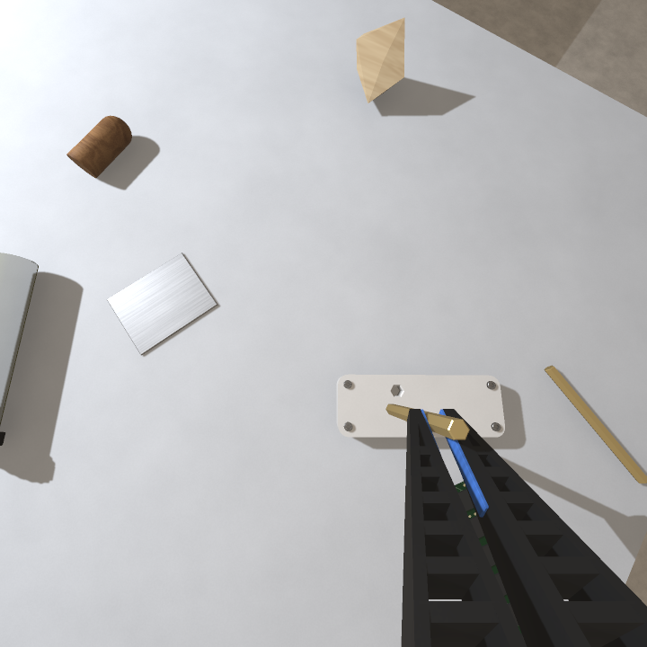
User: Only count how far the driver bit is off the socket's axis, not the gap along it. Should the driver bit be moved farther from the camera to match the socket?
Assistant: Yes

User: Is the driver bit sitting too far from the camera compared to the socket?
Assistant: No

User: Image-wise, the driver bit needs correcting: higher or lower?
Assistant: Higher

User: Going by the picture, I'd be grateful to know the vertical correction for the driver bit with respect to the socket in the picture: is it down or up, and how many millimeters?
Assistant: Up, 10 mm

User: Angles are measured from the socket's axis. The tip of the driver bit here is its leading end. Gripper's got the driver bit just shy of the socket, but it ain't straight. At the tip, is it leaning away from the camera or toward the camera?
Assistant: Away
